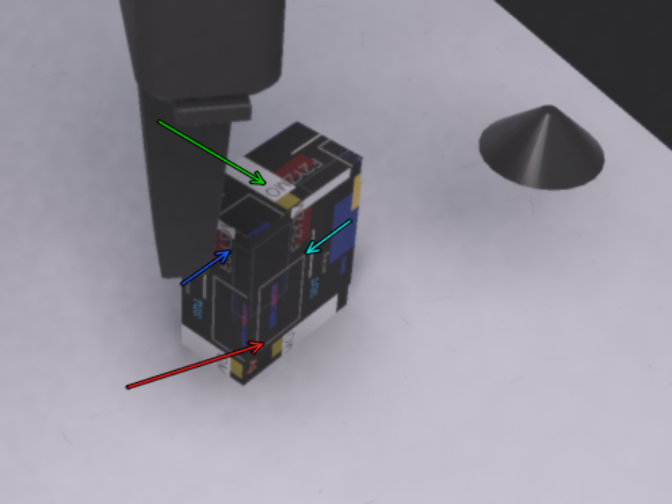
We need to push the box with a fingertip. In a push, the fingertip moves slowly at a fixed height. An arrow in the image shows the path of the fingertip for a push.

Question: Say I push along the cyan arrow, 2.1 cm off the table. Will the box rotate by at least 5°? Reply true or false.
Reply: false

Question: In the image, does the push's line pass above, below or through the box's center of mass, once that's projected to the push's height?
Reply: Through it

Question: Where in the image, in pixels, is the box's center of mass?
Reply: (270, 252)

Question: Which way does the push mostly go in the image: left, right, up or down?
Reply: left
